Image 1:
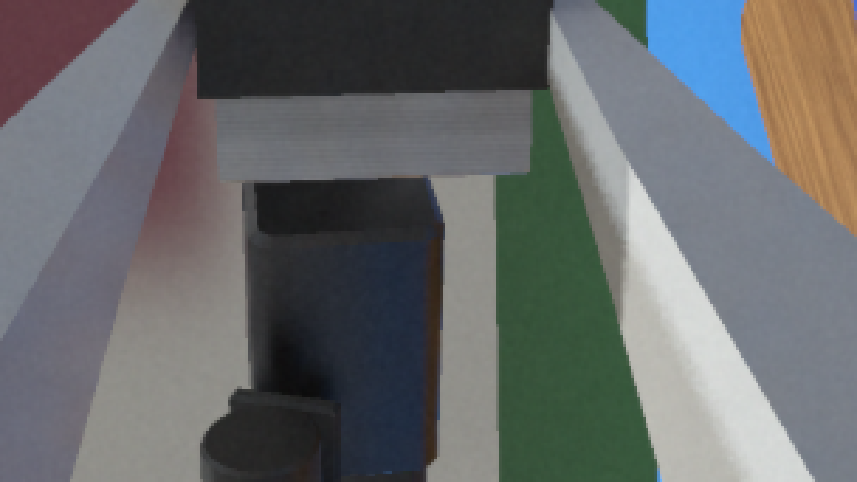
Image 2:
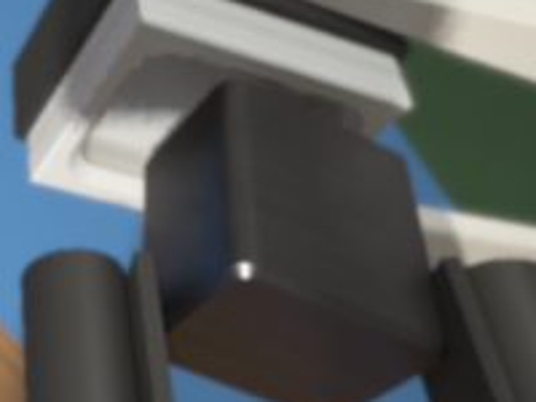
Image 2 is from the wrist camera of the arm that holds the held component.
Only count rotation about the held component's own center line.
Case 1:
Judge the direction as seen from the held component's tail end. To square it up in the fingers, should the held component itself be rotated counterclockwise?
Yes

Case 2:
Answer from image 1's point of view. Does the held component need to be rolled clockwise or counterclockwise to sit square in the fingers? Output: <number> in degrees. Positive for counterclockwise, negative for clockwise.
-22

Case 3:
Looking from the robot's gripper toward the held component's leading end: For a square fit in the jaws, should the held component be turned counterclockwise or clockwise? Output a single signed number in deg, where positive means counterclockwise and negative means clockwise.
22
